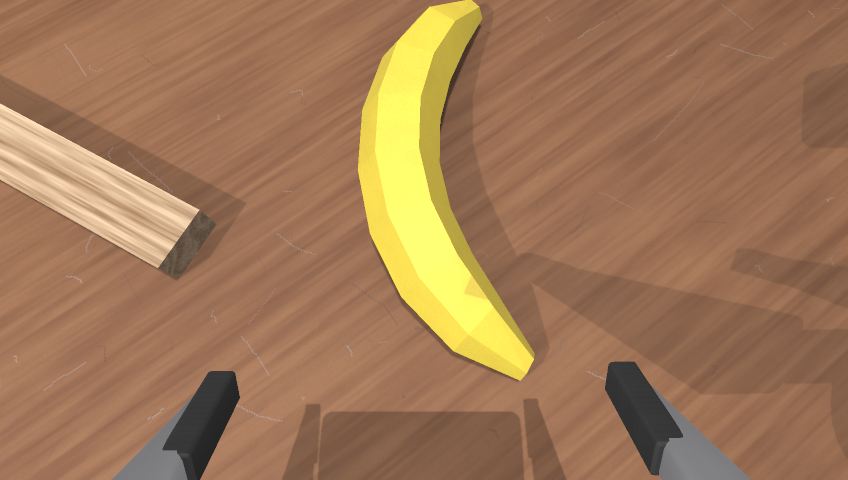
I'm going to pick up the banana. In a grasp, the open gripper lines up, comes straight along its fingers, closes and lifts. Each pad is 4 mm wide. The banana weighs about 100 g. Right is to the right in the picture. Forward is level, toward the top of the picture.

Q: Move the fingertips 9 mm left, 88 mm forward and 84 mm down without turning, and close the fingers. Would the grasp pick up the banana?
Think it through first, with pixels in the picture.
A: Open fingertips: (312, 169) and (490, 165)
Their height above the table: 12 mm
Way in: clear.
The fingers overlap it by 25 mm from their tips.
Width at the pads: 34 mm
Once gripped, the pads press on it about 5° from head-on.
Weight: about 100 g
Center of mass: (423, 165)
The pads can hold that.
Answer: Yes.

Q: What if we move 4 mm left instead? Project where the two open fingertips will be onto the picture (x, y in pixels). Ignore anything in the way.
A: (218, 384) and (585, 375)
